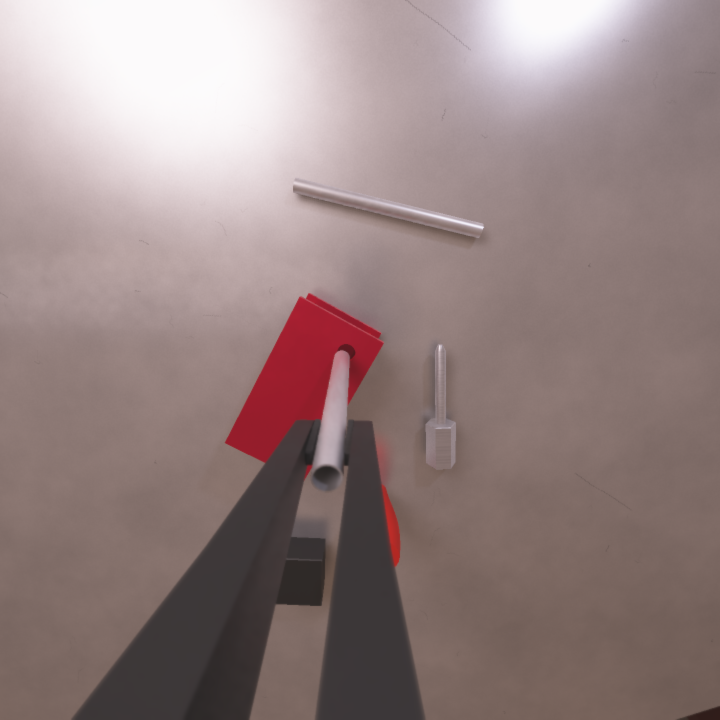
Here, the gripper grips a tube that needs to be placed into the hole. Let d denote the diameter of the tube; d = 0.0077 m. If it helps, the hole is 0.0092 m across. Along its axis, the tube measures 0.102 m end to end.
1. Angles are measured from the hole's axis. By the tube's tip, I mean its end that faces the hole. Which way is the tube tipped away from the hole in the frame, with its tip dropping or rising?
rising
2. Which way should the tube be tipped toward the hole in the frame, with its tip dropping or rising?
dropping
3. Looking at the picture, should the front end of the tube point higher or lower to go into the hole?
lower
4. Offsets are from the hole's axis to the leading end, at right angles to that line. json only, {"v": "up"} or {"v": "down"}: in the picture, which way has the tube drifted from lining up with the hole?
{"v": "down"}
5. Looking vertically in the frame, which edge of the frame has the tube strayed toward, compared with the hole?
The bottom edge
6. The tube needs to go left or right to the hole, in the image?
Right
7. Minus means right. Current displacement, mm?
2 mm
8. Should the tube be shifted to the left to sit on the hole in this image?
No
